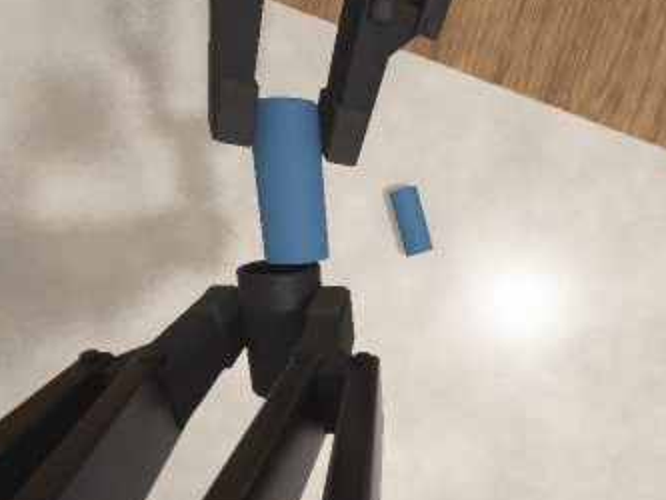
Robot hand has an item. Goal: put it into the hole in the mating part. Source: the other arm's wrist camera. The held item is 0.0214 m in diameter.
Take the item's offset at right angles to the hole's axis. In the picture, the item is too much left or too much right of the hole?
Too much right
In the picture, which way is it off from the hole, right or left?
right
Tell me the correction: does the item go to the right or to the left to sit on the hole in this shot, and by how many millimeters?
To the left, 6.4 millimeters
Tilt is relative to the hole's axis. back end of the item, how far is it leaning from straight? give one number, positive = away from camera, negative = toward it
+3°
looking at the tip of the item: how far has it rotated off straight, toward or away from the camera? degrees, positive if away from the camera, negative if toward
-3°
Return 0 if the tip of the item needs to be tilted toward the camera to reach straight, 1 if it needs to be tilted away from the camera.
1
